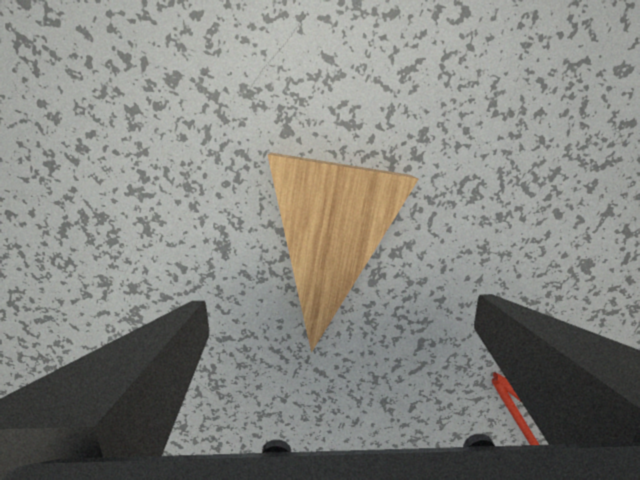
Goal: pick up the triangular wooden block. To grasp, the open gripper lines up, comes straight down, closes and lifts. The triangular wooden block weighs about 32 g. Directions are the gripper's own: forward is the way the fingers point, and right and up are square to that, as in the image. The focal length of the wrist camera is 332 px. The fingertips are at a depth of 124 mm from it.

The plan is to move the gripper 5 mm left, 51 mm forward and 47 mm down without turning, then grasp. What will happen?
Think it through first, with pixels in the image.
Open fingertips: (236, 341) and (414, 337)
Their height above the table: 10 mm
Way in: clear.
The fingers overlap it by 5 mm from their tips.
Width at the pads: 8 mm
Once gripped, the pads press on it about 20° from head-on.
Weight: about 32 g
Center of mass: (331, 232), 62 mm horizontally from the middle of where it's gripped
The pads can hold that.
Answer: It's held firmly, and lifts cleanly.
